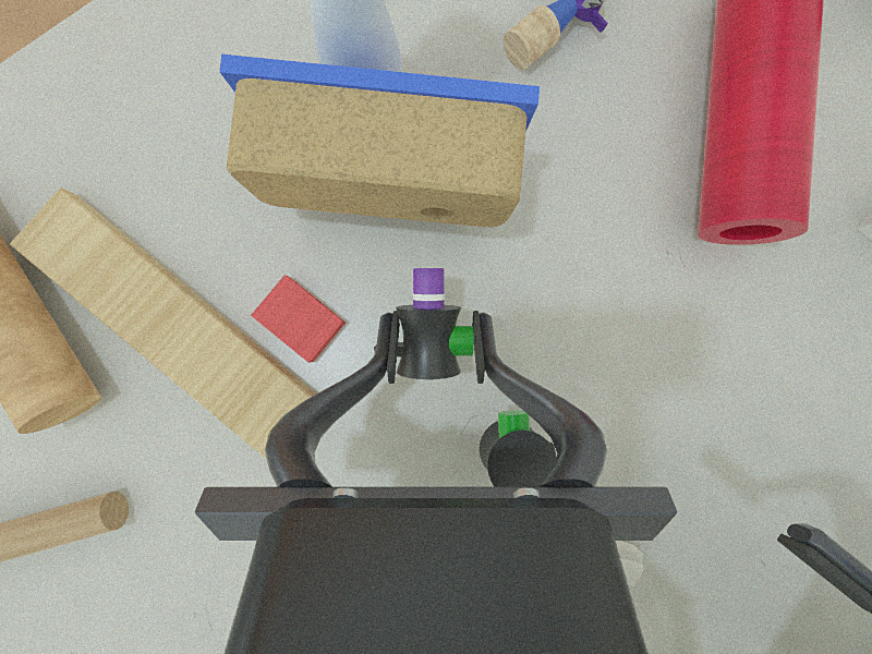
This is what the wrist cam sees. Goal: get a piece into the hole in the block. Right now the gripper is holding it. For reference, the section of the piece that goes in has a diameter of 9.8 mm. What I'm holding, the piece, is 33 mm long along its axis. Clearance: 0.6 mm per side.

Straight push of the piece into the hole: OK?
No. Tilt the piece's back end 5° to the left and 11° toward the viewer, pivoting on its tip. Shift the piece 1.2 mm to the right. Then push it straight in.
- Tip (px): [428, 268]
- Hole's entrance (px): [437, 213]
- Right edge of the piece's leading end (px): [443, 268]
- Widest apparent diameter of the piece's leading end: 29 px
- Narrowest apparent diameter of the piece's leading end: 0 px
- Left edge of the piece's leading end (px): [413, 268]
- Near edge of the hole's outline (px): [438, 208]
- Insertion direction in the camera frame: [0.09, -0.99, 0.05]
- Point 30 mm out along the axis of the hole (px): [428, 308]
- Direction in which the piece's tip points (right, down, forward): [0.00, -0.99, -0.14]
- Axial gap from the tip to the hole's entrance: 17.5 mm
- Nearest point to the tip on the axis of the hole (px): [432, 268]
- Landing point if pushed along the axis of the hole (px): [434, 213]
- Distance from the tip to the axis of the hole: 1.2 mm
